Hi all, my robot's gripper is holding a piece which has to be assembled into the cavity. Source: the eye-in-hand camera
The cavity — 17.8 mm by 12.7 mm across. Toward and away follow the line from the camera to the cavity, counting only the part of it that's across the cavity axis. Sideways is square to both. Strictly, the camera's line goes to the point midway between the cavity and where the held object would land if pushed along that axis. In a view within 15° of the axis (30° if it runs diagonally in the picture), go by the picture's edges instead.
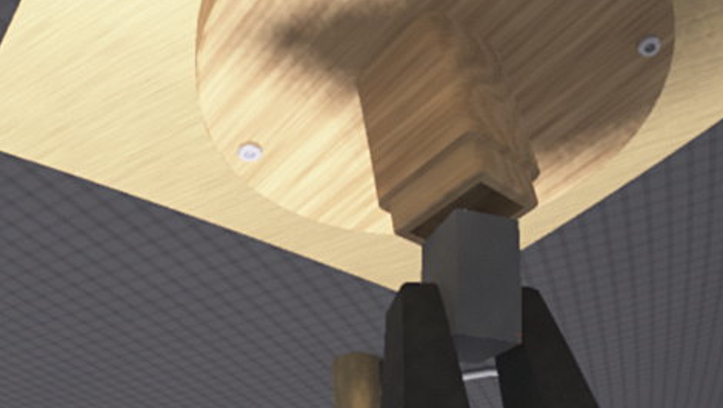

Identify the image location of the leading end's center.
(468, 232)
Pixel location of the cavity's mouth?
(466, 219)
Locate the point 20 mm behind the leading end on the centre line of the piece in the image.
(467, 343)
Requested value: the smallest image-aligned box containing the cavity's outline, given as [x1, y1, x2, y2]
[408, 181, 524, 253]
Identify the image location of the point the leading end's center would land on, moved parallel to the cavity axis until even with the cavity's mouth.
(465, 220)
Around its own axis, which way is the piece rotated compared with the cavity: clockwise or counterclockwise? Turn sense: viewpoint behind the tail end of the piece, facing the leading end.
Counterclockwise
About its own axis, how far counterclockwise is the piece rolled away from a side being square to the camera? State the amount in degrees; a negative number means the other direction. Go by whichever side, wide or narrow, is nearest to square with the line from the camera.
-24
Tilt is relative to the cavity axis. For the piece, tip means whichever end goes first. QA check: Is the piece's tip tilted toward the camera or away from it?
The tip is tilted 9° toward the camera.
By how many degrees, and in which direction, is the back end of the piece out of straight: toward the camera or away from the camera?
9°, away from the camera
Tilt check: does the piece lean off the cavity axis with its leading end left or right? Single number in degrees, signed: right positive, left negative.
11
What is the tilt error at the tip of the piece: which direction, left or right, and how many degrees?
Right, 11°
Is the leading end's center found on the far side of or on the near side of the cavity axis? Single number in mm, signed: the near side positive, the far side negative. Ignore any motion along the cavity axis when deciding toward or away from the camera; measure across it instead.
-0.1
